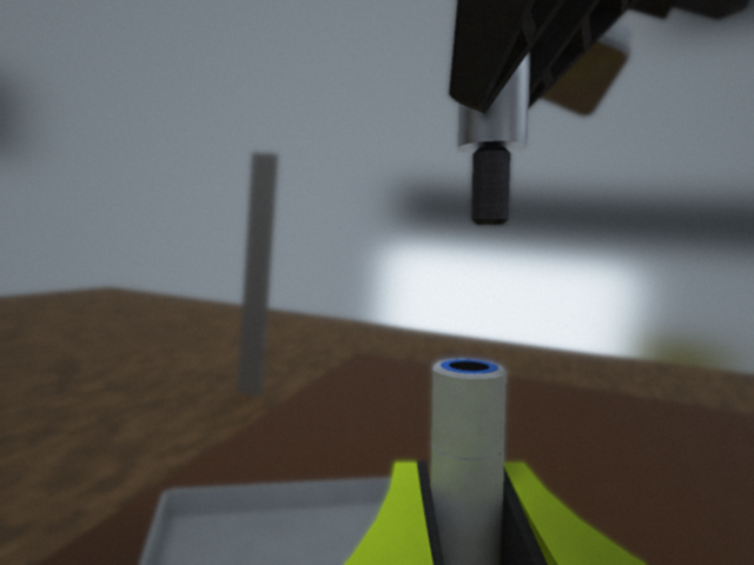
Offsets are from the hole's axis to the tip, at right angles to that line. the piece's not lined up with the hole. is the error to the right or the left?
to the right

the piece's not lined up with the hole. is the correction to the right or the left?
to the left
